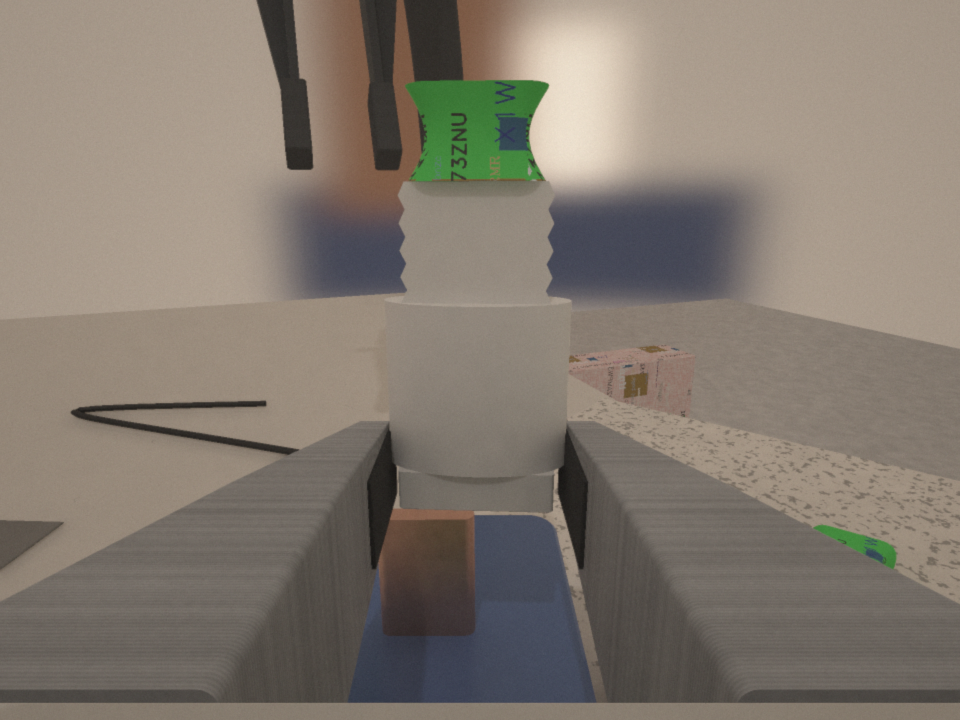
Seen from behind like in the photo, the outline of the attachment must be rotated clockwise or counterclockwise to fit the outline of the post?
counterclockwise
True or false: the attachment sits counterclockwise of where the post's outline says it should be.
False.
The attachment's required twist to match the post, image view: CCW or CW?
CCW
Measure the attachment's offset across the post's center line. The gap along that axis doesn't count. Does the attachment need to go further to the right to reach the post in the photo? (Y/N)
N
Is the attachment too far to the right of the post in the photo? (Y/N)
Y
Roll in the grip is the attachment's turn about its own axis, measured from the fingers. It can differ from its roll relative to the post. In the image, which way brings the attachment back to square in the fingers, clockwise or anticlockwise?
anticlockwise
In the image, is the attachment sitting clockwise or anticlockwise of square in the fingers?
clockwise
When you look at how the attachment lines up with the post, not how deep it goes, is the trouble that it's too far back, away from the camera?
No
